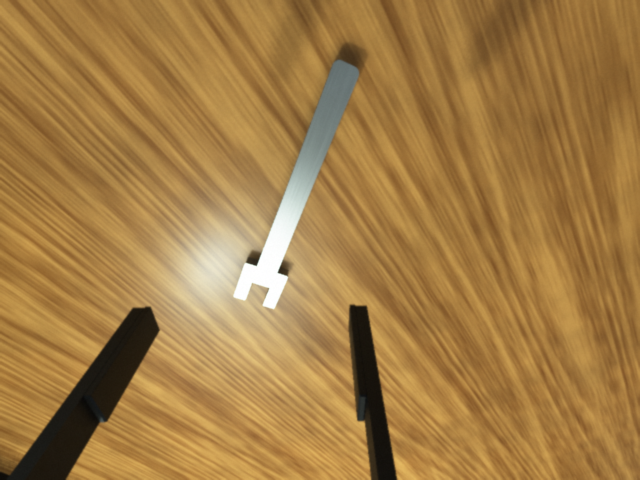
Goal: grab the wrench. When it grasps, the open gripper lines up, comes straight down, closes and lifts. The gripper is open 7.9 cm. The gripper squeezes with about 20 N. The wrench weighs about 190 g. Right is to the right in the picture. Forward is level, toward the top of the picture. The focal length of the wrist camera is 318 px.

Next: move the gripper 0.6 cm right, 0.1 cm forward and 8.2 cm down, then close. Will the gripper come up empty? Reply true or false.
true

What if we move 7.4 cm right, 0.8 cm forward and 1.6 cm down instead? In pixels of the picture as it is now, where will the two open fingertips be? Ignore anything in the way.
(334, 278) and (515, 276)

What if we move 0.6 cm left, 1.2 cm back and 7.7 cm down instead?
(205, 244) and (329, 242)
